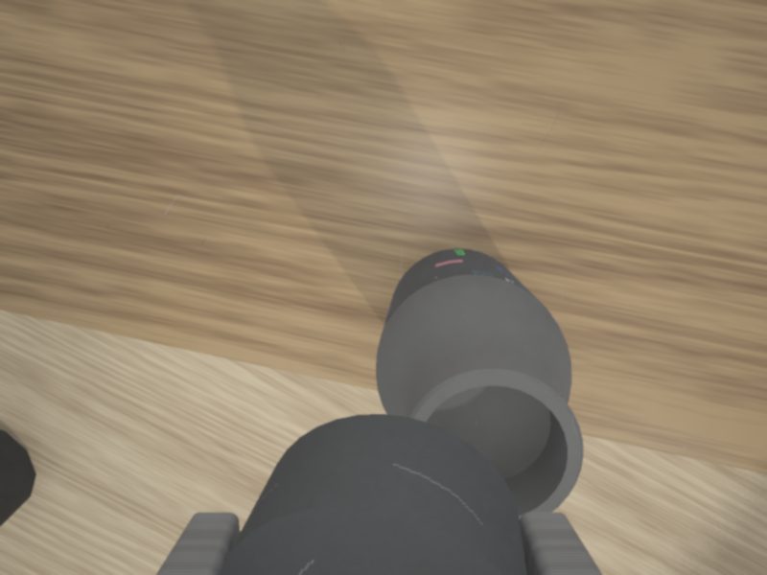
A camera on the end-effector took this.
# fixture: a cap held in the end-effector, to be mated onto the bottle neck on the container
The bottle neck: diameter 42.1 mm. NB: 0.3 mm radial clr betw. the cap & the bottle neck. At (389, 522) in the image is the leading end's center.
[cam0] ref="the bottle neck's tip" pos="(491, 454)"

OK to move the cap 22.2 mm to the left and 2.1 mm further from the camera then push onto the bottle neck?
Not yet. That move goes the wrong way. Swing the cap's back end 5 deg to the right and 7 deg nearer to the camera, pivoting on its leading end. Shift the cap 22.2 mm to the right and 2.1 mm further from the camera. Then push it straight on.

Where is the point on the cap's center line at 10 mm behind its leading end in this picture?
(380, 567)

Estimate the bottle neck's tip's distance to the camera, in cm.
12.6 cm

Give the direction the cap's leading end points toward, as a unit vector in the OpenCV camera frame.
[0.16, -0.33, 0.93]

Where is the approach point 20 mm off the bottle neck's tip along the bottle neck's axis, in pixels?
(505, 508)

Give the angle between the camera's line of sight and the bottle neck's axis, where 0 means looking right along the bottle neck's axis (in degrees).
30 deg

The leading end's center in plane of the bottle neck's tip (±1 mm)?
no

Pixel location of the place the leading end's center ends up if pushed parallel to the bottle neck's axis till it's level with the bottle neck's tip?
(396, 450)

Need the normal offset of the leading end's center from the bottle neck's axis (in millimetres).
22.3 mm
